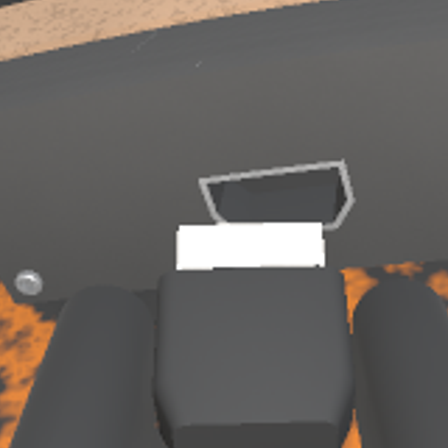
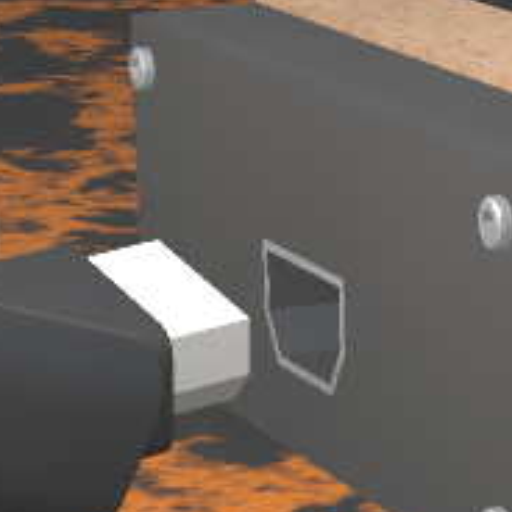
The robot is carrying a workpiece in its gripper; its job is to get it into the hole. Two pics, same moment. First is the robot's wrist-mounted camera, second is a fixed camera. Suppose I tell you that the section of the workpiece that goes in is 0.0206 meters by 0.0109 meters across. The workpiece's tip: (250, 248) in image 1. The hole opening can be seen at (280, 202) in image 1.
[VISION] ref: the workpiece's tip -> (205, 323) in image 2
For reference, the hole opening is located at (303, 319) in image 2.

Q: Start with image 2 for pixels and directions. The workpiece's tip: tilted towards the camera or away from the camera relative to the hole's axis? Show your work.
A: If it were straight, the workpiece would be seen about 71° from end-on
It's seen about 66° from end-on
Its rear end leans 71 - 66 = 5° towards the camera, so its tip points away from the camera
Final answer: Away
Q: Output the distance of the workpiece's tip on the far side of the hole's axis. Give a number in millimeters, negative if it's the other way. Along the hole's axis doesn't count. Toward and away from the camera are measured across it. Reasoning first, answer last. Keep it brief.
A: Image 2: tip at (205, 323), hole at (303, 319)
Image 1: tip at (250, 248), hole at (280, 202)
Let g be the gap along the axis, d the offset away from image 2's camera, and s the offset downward in image 2
s ≈ -0.7 mm
In image 2 it looks 10.5 mm out along the axis: 0.93 g + 0.36 d = 10.5
In image 1 it looks -3.2 mm across the axis (right is positive): -0.82 d + 0.57 s = -3.2
Solving: g = 10.0 mm, d = 3.4 mm
Final answer: 3.4
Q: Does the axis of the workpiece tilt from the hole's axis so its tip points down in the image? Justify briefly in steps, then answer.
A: Tip at (205, 323)
10 mm back along its center line: (122, 345)
If it were straight, that would be at (116, 334)
The difference has a component of 11.5 px down in the image
At about 9.52 px/mm, that's 11.5 / 9.52 = 1.2 mm
Its rear end leans asin(1.2 / 10) = 7° that way, so its tip points up in the image
Final answer: No
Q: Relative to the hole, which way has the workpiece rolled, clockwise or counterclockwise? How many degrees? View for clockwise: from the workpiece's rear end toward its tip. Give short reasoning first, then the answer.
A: Across its tip, its midline runs from (204, 277) to (205, 369)
Matched to the hole, that would run from (199, 274) to (211, 372)
So it's rolled about 14° clockwise
Final answer: Clockwise, 14°
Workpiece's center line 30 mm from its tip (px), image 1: (254, 414)
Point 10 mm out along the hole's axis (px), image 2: (216, 329)
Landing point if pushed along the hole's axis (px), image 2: (291, 313)
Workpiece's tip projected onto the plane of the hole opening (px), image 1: (258, 205)
